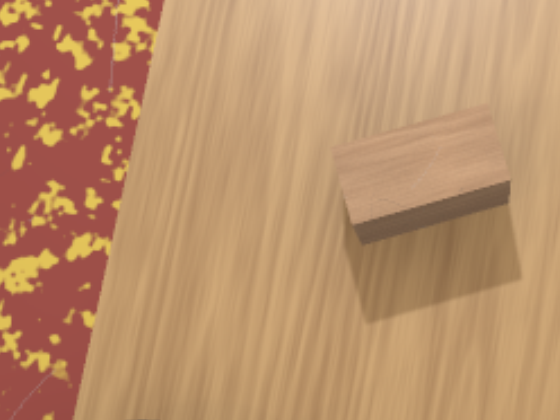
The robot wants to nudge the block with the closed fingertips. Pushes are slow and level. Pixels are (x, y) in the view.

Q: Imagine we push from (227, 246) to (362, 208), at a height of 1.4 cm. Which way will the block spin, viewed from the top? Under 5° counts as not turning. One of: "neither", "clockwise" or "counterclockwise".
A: neither
